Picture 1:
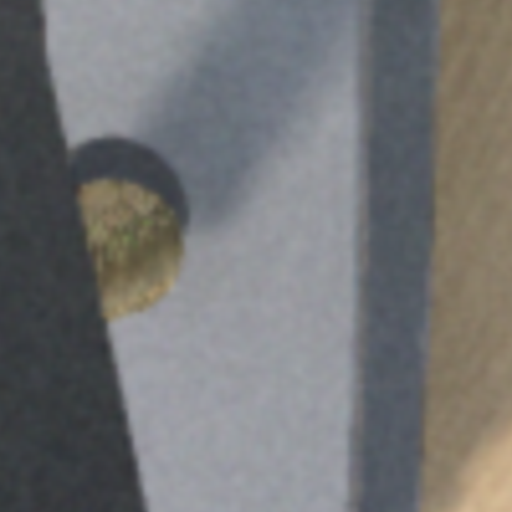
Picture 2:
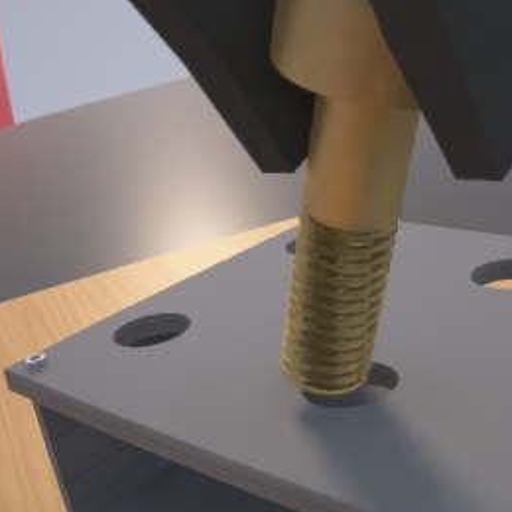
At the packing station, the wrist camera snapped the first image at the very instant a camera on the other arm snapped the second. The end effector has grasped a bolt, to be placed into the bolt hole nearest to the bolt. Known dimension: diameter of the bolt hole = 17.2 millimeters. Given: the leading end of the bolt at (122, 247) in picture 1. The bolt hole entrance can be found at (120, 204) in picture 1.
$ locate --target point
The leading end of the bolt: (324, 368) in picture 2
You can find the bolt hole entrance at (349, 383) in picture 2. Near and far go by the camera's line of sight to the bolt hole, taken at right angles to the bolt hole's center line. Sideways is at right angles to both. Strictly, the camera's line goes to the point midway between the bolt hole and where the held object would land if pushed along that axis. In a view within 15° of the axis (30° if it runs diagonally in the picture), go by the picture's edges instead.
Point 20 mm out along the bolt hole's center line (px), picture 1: (50, 274)
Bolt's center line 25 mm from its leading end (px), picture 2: (343, 249)
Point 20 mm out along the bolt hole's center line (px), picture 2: (334, 277)
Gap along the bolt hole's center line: 0.003 m
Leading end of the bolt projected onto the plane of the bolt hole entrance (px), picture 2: (326, 381)
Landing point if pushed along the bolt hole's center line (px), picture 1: (131, 238)
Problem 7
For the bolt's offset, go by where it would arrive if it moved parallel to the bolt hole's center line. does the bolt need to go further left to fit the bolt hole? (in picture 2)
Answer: no
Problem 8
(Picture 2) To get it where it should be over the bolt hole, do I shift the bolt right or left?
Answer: right
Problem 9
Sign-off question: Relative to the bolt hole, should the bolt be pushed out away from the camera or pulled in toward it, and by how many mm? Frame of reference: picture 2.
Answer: In toward the camera, 2 mm
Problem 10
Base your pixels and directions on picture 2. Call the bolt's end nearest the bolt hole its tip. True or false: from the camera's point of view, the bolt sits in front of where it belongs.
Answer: False
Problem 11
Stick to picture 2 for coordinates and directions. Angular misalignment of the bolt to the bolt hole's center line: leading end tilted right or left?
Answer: Left
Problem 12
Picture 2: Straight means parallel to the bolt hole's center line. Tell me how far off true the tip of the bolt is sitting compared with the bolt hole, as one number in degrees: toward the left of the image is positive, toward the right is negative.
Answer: 14°
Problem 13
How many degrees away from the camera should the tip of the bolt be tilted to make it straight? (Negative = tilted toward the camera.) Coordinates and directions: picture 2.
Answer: -15°
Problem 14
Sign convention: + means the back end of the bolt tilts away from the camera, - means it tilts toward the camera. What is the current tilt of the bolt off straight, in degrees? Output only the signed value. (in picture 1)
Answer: -16
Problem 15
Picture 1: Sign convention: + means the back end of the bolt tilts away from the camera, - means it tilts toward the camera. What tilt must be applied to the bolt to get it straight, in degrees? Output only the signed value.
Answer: +16
